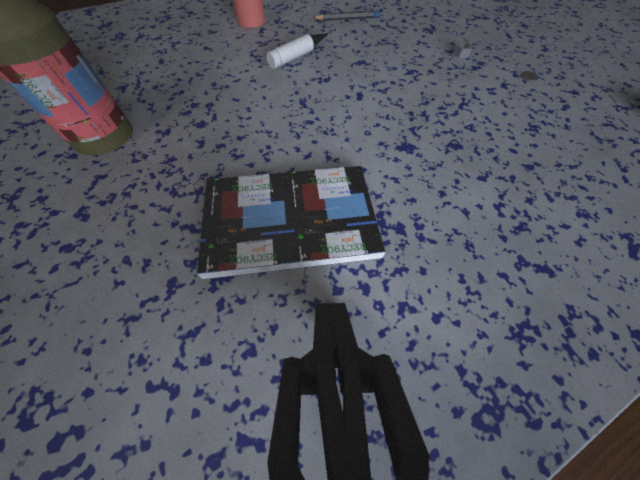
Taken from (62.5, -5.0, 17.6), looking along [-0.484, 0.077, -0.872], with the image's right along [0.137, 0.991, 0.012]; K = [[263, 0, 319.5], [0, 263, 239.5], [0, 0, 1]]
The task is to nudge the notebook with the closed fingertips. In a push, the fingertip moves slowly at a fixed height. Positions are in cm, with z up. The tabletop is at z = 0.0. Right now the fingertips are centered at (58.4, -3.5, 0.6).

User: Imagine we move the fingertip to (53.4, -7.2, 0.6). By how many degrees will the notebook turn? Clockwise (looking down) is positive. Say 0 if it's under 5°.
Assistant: 14
